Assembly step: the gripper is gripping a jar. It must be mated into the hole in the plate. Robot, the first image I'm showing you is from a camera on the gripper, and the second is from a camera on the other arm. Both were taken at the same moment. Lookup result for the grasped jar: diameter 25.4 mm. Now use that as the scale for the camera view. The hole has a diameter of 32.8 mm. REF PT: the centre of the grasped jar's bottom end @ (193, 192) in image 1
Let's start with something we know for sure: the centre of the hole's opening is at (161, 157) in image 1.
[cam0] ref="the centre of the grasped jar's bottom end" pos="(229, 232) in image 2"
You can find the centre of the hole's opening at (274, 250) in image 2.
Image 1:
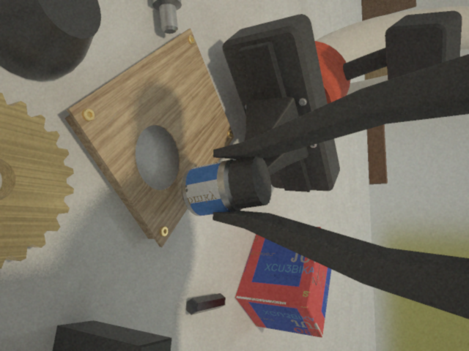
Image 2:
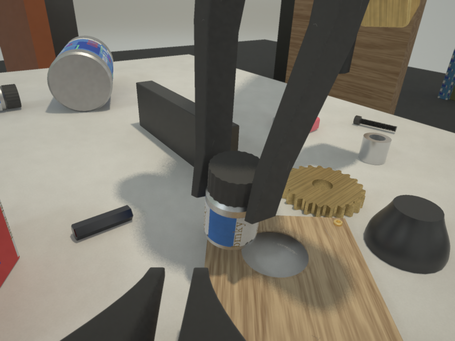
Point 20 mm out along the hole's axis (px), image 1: (193, 153)
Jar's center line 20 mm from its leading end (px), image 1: (227, 186)
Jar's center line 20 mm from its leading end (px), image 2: (233, 200)
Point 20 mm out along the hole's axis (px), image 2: (279, 217)
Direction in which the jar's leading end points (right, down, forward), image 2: [-0.08, 0.81, 0.58]
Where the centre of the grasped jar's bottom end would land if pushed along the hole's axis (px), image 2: (229, 247)
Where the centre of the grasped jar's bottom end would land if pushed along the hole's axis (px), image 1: (179, 193)

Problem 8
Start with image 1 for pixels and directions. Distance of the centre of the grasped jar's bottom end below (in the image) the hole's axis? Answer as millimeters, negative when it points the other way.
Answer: +19

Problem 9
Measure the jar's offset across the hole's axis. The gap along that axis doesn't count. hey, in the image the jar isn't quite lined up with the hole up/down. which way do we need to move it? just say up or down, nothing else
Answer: up

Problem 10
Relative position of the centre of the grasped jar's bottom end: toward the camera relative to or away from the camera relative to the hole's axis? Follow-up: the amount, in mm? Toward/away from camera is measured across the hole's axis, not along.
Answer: Away, 12 mm

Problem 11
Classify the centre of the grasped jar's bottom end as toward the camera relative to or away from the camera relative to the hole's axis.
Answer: Away

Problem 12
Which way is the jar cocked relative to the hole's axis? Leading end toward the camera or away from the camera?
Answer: Toward

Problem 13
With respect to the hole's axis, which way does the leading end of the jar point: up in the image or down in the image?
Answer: Down

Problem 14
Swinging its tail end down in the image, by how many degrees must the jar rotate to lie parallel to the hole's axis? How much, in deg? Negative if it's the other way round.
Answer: +6
